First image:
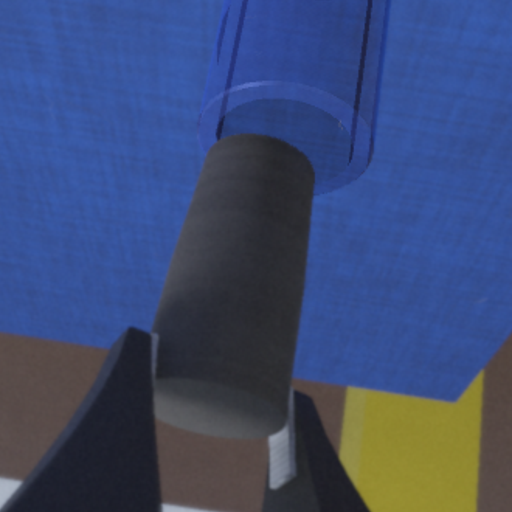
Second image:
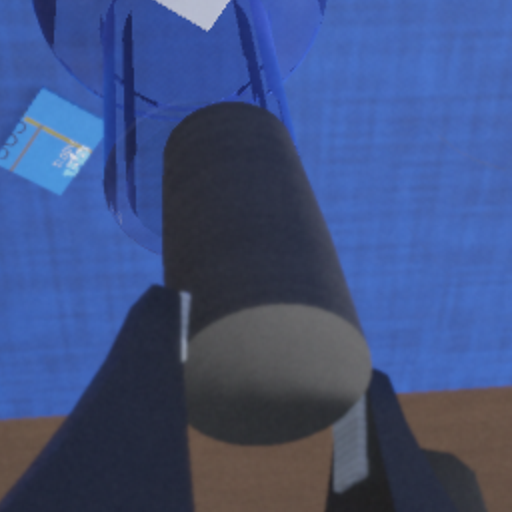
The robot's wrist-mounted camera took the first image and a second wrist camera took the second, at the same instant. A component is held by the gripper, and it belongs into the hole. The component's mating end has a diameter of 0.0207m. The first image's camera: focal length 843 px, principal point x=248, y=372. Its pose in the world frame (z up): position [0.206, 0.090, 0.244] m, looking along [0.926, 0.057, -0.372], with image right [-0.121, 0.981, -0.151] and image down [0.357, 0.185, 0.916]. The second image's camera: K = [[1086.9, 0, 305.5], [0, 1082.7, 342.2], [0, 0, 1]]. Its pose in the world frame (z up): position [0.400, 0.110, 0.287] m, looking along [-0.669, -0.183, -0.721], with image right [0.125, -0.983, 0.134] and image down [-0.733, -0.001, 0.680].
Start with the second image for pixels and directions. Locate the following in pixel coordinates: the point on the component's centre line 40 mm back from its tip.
x=269, y=369

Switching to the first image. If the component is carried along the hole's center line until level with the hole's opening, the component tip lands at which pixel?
x=261, y=163

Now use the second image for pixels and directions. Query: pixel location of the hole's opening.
x=204, y=186

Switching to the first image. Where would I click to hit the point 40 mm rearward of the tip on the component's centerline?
x=211, y=400

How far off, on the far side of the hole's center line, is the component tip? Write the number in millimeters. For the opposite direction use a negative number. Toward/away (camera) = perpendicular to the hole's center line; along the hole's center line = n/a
5

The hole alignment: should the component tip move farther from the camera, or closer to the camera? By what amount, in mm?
Closer, 5 mm

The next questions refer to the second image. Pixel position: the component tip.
x=229, y=158

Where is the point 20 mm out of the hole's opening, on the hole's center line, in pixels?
x=215, y=278

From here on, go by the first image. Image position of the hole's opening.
x=284, y=145

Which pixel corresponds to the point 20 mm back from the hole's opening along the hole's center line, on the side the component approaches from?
x=265, y=257

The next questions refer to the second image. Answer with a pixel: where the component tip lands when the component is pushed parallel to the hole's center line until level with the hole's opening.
x=228, y=152

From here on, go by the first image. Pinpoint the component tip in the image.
x=259, y=170

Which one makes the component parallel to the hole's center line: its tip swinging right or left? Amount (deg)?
Left, 2°

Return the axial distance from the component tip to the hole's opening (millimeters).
1 mm

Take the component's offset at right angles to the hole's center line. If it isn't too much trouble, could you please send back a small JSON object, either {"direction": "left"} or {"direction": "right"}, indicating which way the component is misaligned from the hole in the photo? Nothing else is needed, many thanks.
{"direction": "left"}

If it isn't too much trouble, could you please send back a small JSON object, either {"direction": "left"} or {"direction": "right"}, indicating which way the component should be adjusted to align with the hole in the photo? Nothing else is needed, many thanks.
{"direction": "right"}

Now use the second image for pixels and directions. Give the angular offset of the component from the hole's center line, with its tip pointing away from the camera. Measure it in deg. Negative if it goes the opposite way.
-1

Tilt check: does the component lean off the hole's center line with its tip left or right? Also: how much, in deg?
Left, 1°
